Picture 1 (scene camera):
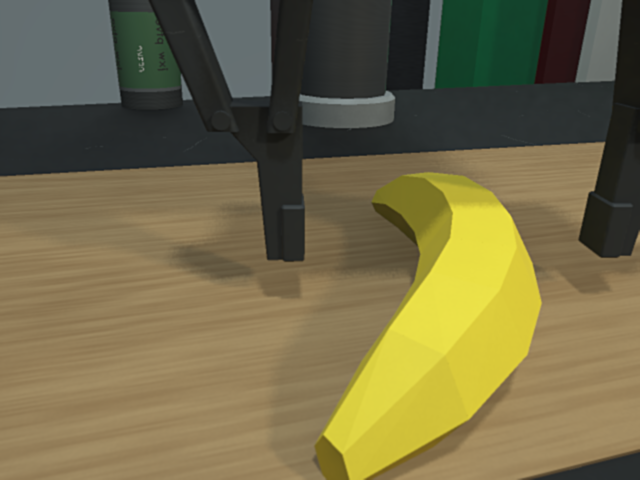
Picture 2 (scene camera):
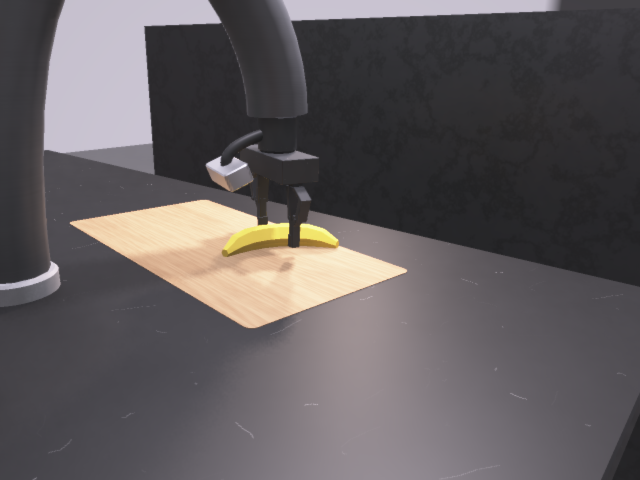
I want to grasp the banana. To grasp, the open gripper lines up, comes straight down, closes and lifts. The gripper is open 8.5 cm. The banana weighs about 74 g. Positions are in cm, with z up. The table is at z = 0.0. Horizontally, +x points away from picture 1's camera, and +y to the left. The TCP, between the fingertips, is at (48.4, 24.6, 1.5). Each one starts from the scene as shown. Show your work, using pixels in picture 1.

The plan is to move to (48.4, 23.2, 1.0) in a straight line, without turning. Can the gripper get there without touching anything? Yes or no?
Path of the gripper's tip: (448, 250) to (495, 265)
Height above the table: 1.5 cm to 1.0 cm
Nothing is in the way.
Answer: Yes

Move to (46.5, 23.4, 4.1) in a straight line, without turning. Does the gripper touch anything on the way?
Path of the gripper's tip: (448, 250) to (531, 183)
Height above the table: 1.5 cm to 4.1 cm
Nothing is in the way.
Answer: No.
